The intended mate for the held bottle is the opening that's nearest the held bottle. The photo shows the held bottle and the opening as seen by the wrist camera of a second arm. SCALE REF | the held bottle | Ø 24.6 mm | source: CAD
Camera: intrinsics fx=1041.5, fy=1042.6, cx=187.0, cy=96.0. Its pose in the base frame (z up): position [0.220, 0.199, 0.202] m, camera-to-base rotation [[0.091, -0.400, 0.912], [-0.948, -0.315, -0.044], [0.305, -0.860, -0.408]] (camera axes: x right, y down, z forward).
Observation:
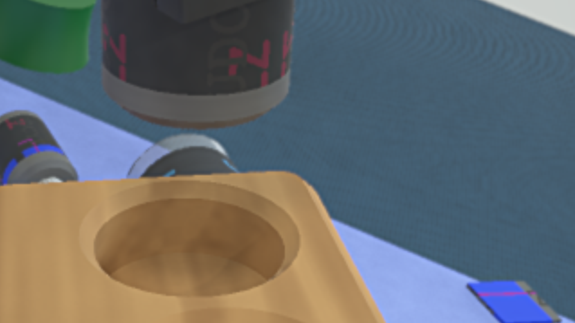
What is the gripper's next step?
It's lined up and straight, so push it straight in.
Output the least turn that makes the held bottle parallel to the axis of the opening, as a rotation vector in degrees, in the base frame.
[0, 0, 0]
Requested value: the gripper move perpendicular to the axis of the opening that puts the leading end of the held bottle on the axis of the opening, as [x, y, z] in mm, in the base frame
[-0.3, 0.1, 0.0]
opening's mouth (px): (189, 233)
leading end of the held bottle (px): (195, 96)
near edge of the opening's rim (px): (187, 288)
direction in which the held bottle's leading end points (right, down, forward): [-0.02, 0.92, 0.40]
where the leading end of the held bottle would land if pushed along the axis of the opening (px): (190, 232)
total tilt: 0°
